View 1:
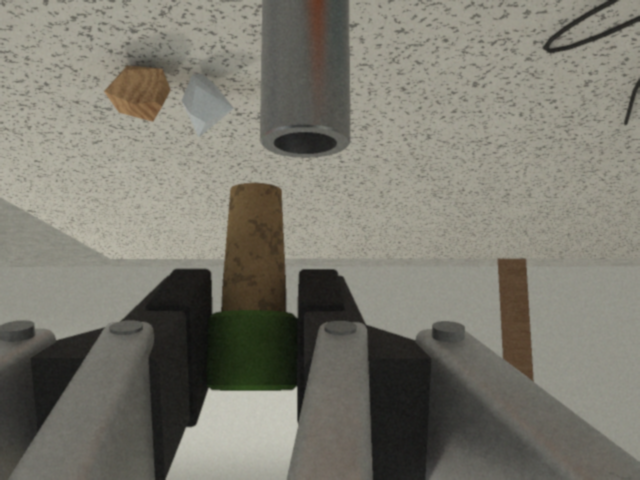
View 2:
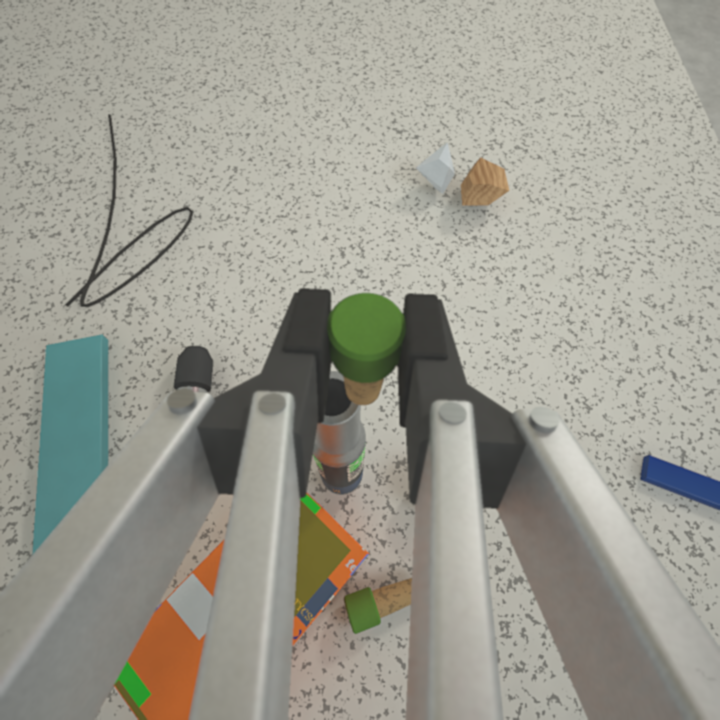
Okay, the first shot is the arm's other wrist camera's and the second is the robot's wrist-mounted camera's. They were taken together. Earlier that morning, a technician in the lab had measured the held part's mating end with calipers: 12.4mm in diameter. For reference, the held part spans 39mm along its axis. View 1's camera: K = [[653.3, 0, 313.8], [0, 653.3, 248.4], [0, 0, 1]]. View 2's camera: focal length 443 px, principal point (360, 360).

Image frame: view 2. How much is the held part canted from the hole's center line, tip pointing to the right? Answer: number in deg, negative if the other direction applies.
0

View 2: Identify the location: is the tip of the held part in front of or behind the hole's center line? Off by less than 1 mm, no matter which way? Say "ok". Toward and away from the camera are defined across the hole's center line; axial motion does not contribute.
in front

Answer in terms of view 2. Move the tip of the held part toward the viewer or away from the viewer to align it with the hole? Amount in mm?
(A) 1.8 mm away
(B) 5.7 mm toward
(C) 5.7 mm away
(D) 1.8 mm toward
A
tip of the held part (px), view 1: (256, 190)
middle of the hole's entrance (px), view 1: (305, 143)
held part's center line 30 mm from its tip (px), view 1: (253, 341)
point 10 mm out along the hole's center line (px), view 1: (305, 190)
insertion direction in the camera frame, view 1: [0.00, -0.98, 0.19]
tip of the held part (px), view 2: (363, 389)
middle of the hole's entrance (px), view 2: (332, 396)
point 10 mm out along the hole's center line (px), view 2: (330, 385)
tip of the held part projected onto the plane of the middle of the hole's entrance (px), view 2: (362, 401)
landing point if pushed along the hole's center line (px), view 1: (256, 141)

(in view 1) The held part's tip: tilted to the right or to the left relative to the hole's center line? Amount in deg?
0 degrees
